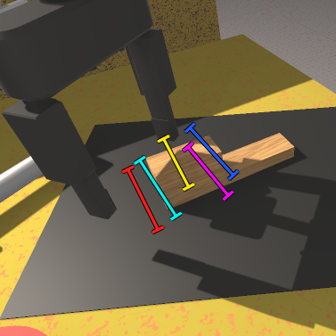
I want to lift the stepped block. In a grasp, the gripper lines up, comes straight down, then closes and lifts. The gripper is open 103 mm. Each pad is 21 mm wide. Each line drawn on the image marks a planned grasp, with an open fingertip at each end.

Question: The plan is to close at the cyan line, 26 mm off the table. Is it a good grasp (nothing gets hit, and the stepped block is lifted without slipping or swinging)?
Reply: Yes
